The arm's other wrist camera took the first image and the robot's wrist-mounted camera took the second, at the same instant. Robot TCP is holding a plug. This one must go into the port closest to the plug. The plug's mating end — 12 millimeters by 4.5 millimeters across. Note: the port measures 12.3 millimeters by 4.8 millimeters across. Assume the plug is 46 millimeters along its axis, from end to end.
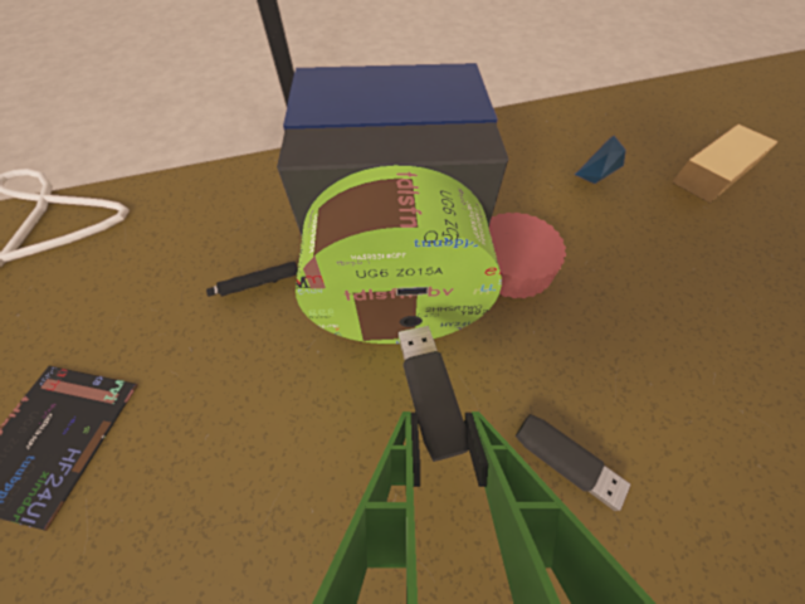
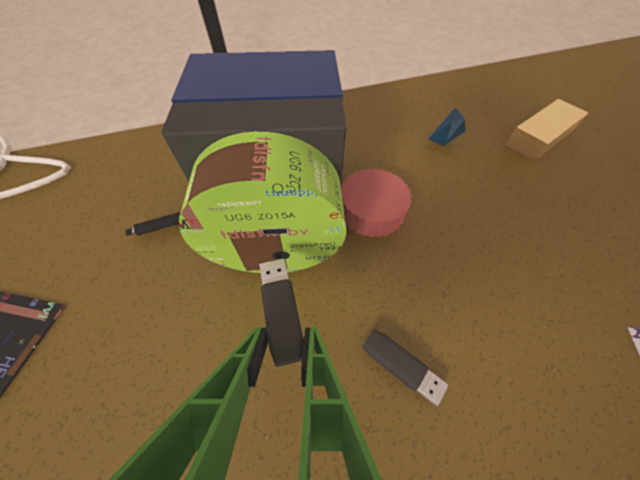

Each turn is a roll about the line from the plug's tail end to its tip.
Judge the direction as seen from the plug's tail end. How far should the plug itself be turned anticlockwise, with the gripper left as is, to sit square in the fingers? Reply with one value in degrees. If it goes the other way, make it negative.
0
